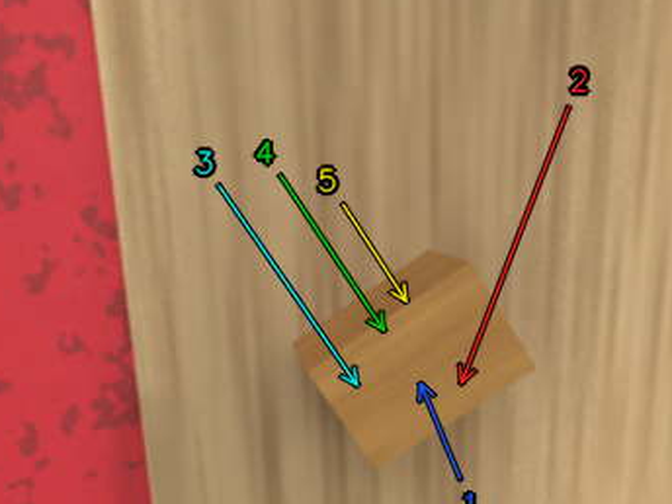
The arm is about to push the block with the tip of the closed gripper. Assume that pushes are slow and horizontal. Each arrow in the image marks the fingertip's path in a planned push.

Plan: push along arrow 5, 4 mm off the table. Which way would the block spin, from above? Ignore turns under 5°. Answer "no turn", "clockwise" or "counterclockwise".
clockwise

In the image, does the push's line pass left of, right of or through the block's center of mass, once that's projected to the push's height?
Right of it

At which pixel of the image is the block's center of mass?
(403, 354)

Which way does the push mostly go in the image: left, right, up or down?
down

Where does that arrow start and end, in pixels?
From (342, 204) to (406, 300)
